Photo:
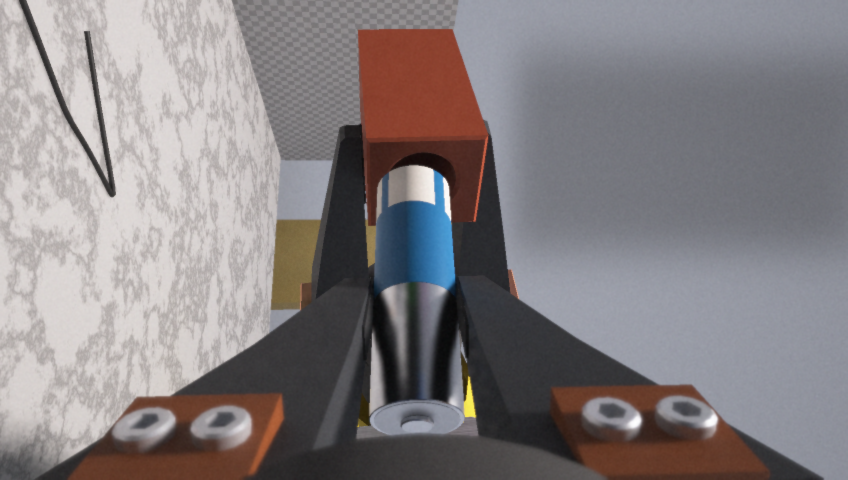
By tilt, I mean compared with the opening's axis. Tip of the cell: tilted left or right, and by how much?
Right by 6°
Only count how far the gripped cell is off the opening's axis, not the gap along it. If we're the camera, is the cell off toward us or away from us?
toward us
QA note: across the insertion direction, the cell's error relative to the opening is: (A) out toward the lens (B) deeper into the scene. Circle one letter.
A
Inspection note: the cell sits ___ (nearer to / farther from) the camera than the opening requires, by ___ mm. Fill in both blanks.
Nearer to, 3.2 mm
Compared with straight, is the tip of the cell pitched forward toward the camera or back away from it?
The tip is pitched forward toward the camera.
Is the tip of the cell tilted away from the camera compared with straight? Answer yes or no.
no
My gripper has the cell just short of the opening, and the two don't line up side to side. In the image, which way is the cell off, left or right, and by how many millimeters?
Left, 3.0 mm
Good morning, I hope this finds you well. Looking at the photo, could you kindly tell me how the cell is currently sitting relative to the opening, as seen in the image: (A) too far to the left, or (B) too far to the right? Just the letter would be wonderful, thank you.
A
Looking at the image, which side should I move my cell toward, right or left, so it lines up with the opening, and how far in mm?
Right, 3.0 mm
